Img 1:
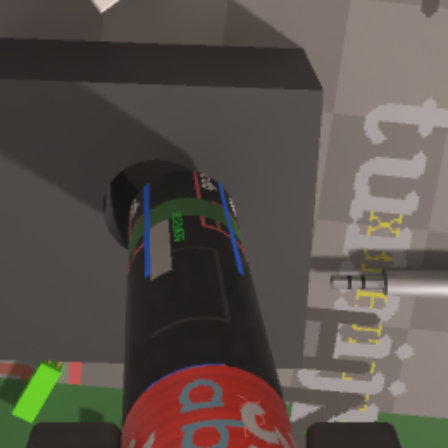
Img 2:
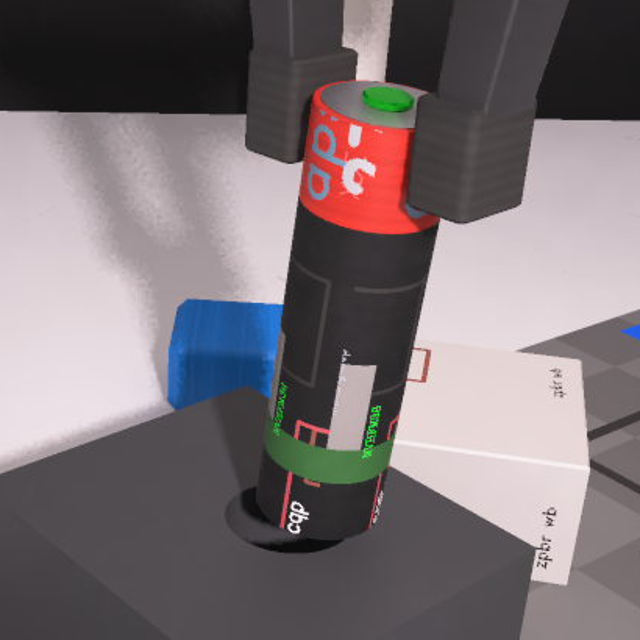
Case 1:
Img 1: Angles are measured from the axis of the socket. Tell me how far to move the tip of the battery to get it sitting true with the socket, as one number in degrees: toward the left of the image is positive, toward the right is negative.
-6°
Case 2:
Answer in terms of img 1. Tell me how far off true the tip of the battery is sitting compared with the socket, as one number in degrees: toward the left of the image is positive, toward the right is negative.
6°
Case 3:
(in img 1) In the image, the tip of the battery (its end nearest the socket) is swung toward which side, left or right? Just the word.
left
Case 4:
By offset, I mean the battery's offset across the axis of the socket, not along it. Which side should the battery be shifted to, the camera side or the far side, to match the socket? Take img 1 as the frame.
The far side, 1.5 mm.
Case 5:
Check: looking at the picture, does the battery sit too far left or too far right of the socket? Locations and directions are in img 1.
Too far right
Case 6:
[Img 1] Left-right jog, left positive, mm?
5.3 mm
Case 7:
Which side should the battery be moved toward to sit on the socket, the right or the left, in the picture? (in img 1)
left
